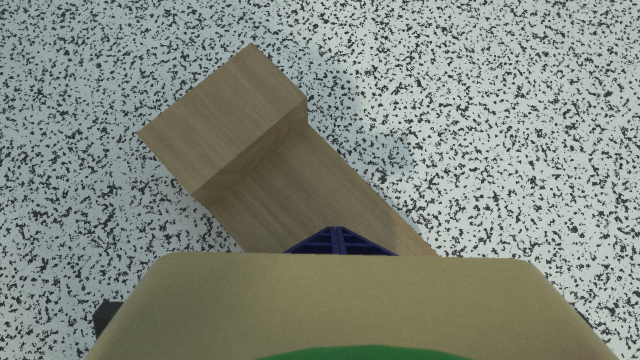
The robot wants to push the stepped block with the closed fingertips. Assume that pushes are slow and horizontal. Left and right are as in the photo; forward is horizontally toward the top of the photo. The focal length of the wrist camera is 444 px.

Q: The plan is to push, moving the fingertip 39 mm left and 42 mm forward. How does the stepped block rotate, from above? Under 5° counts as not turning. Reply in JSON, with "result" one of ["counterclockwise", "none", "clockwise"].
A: {"result": "none"}
